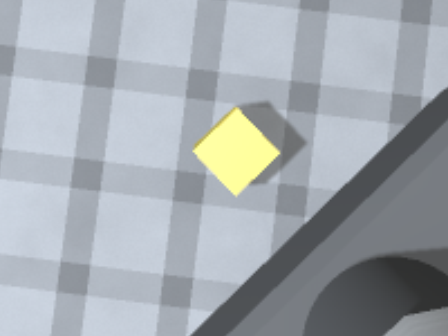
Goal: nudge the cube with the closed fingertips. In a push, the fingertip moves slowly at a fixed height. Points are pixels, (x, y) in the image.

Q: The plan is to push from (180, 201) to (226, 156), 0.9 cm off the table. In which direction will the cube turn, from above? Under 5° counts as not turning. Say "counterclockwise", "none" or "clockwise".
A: none
